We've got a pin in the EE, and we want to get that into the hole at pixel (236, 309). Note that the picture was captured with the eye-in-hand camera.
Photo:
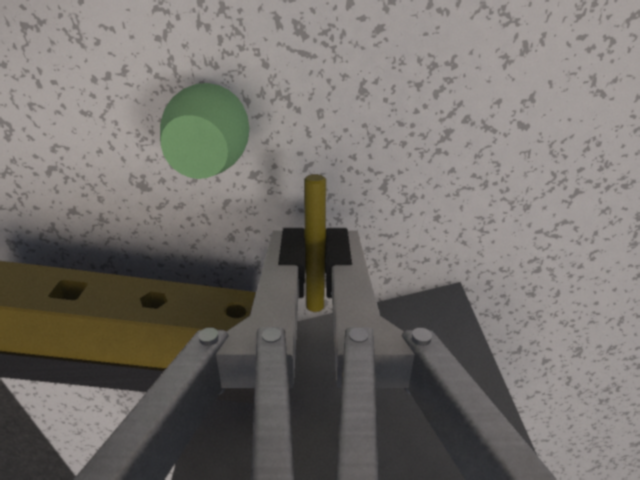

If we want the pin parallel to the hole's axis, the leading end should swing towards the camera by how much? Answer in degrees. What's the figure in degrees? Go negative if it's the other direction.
-2
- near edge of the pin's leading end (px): [314, 312]
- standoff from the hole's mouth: 2.9 mm
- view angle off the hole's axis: 47°
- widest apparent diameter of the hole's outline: 21 px
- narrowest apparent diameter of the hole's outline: 14 px
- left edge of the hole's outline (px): [225, 308]
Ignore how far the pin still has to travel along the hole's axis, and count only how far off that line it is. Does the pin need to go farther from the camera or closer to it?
Closer to the camera, by 3.8 mm.
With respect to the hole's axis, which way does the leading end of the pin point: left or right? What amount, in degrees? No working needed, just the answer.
right, 9°
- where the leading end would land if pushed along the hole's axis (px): [313, 313]
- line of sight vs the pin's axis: 50°
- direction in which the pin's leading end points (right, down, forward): [0.00, 0.85, 0.53]
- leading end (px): [315, 307]
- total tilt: 9°
